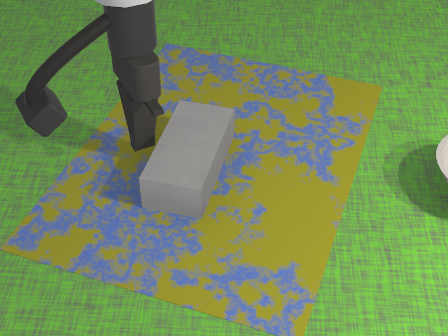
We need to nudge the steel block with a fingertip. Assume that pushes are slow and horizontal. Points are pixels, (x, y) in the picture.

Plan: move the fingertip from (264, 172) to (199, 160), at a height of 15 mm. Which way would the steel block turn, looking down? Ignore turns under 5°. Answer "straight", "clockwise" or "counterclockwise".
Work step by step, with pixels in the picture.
In the picture, it goes mostly left.
The center of mass is at (190, 156).
The push's line passes through the center of mass.
Pushing left, through the center of mass, slides it with almost no turn.
Answer: straight
